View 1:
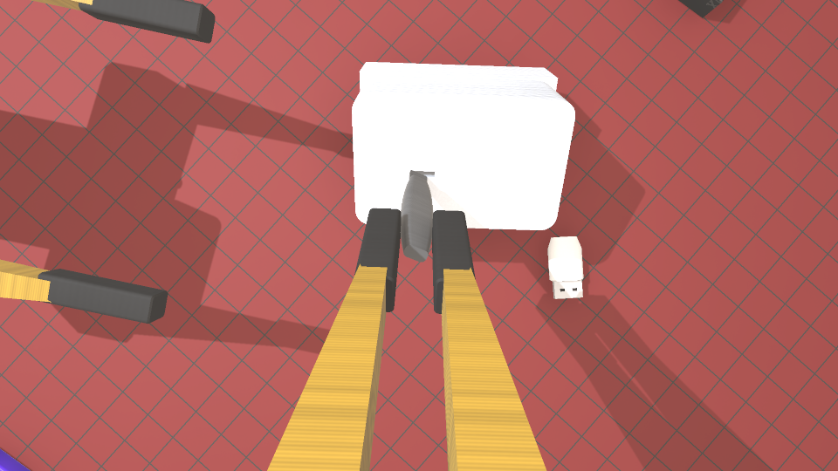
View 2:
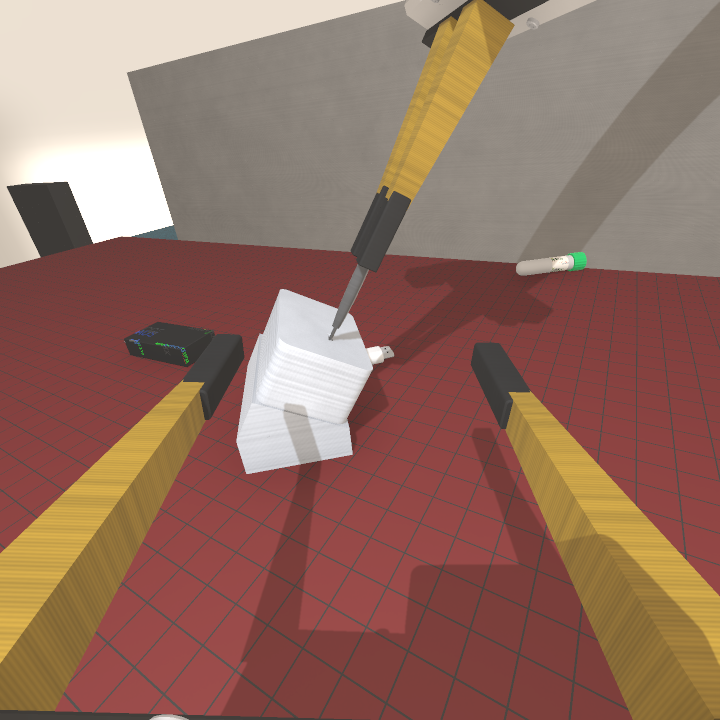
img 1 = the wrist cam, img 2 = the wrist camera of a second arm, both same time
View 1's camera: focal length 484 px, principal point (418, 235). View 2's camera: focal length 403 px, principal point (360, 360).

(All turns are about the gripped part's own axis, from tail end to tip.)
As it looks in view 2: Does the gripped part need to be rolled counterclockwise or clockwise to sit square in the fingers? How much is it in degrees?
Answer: 22° counterclockwise
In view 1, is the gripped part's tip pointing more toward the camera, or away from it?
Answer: Away
